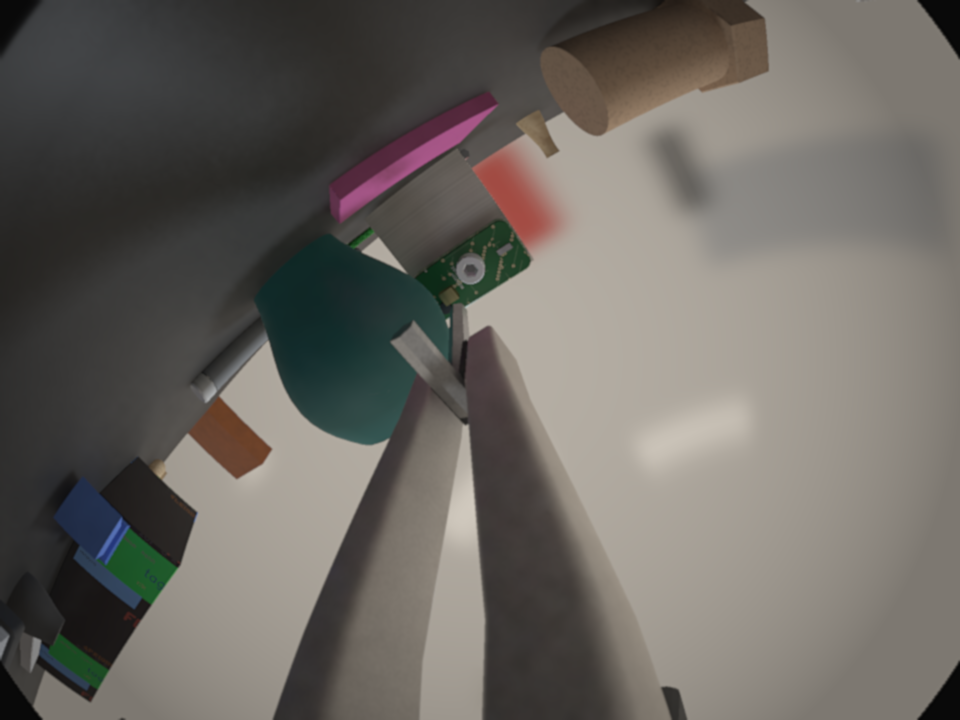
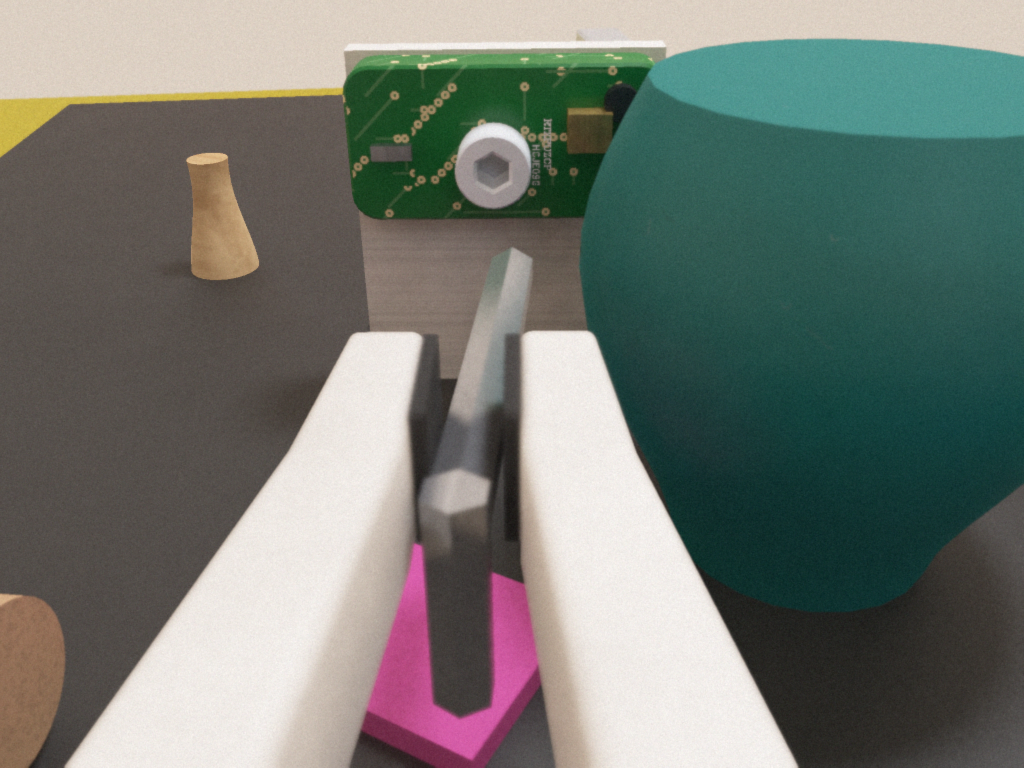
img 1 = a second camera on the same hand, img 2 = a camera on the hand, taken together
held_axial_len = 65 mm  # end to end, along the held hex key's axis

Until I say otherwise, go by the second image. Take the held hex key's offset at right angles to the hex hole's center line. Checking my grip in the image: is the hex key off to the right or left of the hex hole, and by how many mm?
Right, 4 mm
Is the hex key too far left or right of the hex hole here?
right
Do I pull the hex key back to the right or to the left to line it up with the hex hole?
left
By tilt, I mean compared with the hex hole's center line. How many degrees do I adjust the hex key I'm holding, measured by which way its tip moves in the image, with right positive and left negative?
-4.5°
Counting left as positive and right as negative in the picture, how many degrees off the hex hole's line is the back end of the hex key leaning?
4.5°
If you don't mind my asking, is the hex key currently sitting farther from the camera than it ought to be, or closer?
closer
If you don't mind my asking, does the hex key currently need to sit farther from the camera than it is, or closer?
farther
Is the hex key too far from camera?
No
